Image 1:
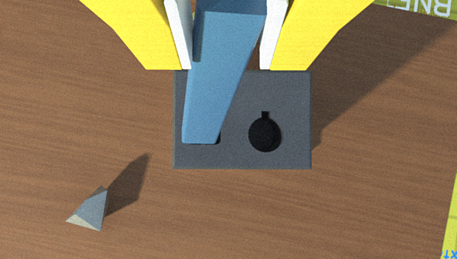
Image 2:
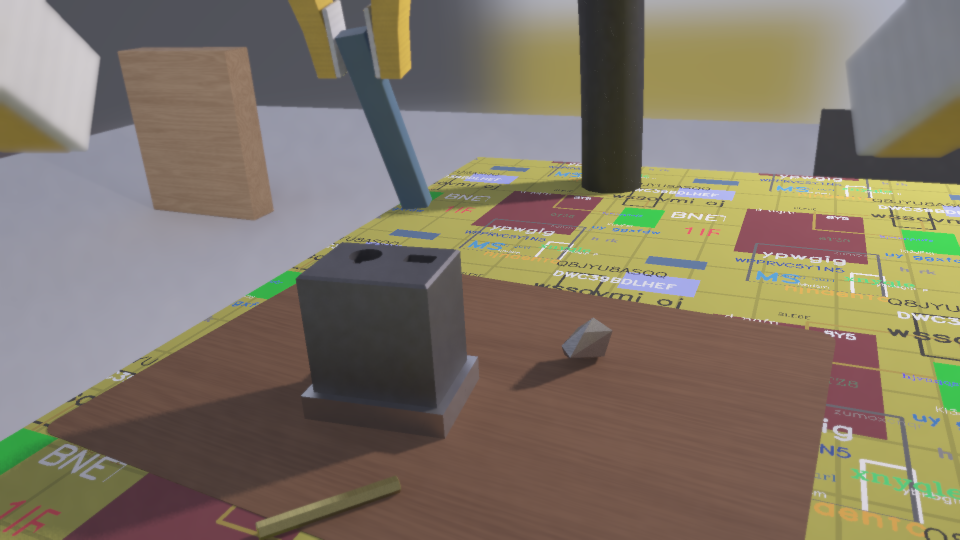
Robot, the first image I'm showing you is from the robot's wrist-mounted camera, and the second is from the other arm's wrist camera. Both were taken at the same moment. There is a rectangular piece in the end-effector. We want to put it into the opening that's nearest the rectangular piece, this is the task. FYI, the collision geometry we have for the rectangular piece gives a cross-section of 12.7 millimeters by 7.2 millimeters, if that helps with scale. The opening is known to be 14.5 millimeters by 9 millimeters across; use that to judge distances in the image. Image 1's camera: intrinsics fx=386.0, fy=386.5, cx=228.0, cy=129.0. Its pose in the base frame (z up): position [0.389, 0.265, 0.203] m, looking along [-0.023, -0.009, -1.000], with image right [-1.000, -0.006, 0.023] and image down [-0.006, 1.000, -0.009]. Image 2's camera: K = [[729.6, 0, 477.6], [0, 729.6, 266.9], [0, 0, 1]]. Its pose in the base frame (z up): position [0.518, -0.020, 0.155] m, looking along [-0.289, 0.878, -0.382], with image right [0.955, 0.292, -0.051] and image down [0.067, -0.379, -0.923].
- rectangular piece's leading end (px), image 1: (199, 134)
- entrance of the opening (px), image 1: (204, 134)
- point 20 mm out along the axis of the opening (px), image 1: (202, 134)
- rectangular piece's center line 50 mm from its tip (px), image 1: (214, 72)
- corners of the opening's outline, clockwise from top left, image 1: (187, 123), (220, 124), (220, 144), (187, 144)
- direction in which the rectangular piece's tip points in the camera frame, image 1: [-0.15, 0.32, 0.94]
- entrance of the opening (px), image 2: (420, 258)
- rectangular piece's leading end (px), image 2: (417, 203)
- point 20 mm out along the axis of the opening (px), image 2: (416, 217)
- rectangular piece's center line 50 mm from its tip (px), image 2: (378, 102)
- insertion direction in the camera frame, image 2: [0.05, 0.92, 0.38]
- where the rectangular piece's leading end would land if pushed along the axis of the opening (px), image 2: (421, 258)
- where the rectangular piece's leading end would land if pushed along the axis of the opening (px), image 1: (202, 134)
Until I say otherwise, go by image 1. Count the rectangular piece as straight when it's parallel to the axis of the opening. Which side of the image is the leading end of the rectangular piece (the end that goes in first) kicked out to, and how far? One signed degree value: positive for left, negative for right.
7°
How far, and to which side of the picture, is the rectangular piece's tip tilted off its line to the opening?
7° to the left
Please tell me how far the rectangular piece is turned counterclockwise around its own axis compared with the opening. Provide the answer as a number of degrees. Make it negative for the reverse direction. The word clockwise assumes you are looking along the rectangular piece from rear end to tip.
0
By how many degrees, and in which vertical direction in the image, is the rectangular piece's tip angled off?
18° down
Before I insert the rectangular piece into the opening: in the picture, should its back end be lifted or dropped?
Dropped
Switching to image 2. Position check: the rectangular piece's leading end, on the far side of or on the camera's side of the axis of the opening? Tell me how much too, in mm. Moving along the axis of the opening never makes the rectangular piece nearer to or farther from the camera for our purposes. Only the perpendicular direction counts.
camera's side, 0.4 mm
